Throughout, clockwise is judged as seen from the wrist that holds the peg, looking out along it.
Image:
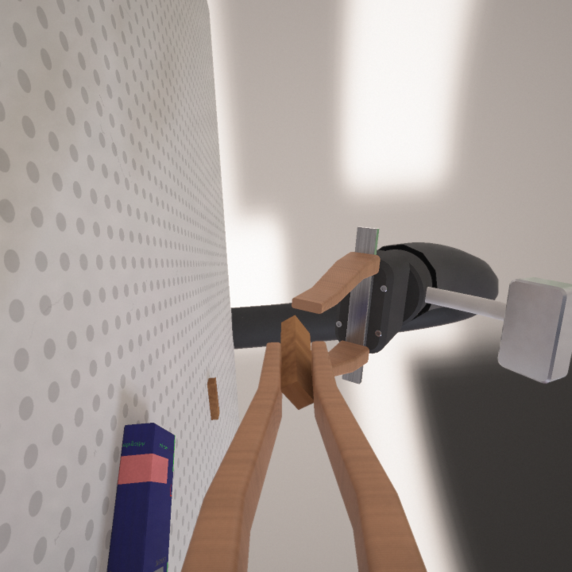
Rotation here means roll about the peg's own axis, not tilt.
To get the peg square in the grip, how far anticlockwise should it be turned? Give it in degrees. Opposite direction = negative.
-32

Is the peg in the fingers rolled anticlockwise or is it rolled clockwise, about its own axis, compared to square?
Anticlockwise
